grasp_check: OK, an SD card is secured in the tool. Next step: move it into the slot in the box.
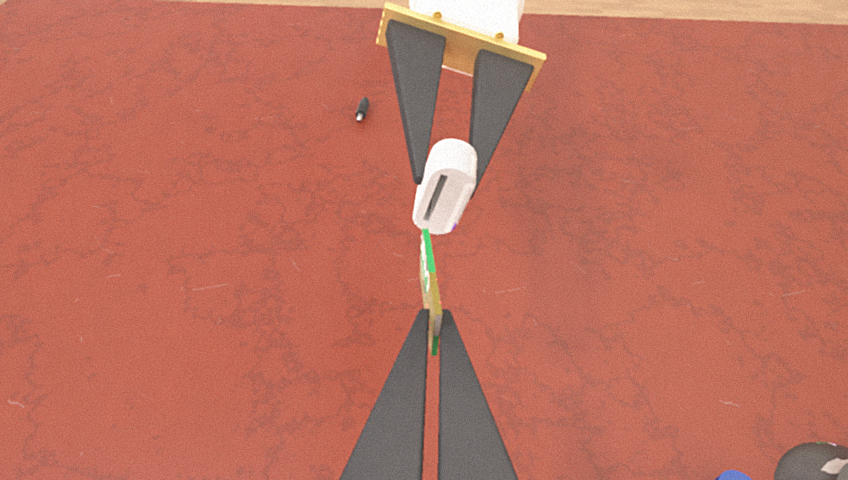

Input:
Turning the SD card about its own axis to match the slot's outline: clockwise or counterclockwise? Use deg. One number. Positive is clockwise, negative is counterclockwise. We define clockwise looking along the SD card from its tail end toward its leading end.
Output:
14
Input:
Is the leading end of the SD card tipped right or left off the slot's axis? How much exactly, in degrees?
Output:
13 degrees left
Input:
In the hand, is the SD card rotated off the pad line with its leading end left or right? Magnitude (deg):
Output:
9 degrees left
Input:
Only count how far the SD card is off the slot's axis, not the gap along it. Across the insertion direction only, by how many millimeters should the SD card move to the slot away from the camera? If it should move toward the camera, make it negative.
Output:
+2.2 mm
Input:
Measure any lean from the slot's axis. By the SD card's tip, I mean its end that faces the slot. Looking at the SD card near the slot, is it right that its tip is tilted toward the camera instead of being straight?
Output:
Yes
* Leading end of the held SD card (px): (423, 252)
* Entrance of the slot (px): (434, 199)
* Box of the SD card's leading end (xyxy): [419, 227, 428, 273]
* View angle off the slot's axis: 43 degrees
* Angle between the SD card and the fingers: 18 degrees
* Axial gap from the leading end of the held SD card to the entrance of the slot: 0.0288 m
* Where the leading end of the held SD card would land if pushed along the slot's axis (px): (431, 194)
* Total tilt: 13 degrees
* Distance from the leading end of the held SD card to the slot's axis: 0.0025 m
